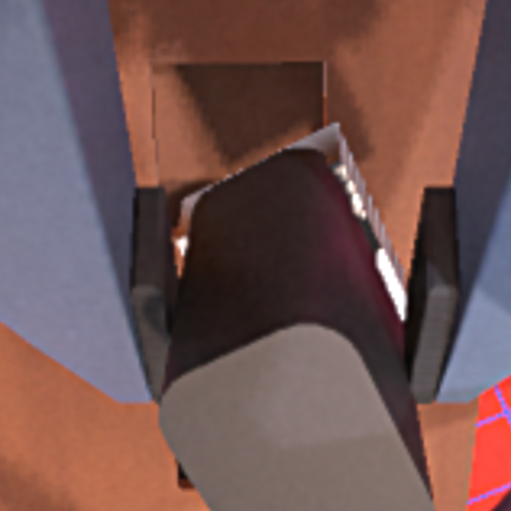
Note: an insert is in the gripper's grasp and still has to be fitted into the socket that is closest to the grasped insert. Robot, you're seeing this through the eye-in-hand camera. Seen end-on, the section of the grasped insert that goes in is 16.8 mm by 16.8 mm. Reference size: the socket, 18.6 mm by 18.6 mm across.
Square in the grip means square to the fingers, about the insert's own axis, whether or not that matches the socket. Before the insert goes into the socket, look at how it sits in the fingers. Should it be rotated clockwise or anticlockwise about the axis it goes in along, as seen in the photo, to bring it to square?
It should be rotated clockwise.

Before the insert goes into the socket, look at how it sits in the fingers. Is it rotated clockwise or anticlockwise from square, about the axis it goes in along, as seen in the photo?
It's rotated anticlockwise from square.
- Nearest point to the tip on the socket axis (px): (241, 201)

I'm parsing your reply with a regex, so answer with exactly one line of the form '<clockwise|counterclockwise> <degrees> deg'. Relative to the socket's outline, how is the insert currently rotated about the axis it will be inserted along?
counterclockwise 26 deg

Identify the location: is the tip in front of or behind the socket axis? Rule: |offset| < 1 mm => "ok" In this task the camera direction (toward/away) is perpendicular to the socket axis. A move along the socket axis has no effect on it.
Behind
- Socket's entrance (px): (240, 152)
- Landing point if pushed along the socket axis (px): (290, 182)
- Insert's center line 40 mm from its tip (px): (300, 432)
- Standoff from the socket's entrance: 15.1 mm
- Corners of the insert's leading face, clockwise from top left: (189, 198), (334, 125), (398, 267), (262, 330)

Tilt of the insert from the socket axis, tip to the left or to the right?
Right

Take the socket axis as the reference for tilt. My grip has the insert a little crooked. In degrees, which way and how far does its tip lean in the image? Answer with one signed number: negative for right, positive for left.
-2°
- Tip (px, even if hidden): (296, 233)
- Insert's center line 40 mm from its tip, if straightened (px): (319, 431)
